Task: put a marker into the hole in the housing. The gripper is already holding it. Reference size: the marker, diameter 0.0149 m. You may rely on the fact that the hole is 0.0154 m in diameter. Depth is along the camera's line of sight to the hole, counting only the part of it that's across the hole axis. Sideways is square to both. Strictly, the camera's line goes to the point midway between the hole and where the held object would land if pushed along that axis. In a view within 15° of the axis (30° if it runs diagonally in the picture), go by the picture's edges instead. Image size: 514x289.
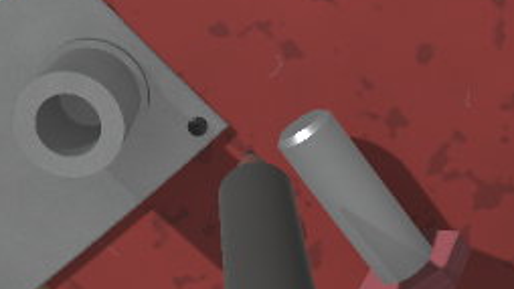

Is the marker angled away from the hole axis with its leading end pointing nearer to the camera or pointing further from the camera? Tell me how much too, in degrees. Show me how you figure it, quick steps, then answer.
Leading end at [250, 153]
50 mm back along its center line: [268, 277]
If it were straight, that would be at [243, 243]
The difference has a component of 26.3 px further from the camera
At about 5.21 px/mm, that's 26.3 / 5.21 = 5.0 mm
Its tail end leans asin(5.0 / 50) = 6° that way, so its leading end points nearer to the camera
So: Nearer, 6°
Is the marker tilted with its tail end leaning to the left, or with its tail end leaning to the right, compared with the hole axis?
Right
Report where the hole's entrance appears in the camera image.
[67, 125]
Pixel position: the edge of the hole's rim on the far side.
[57, 153]
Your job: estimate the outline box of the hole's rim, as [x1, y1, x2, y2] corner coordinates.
[35, 93, 101, 156]
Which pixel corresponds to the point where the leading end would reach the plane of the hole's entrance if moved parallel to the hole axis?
[250, 147]
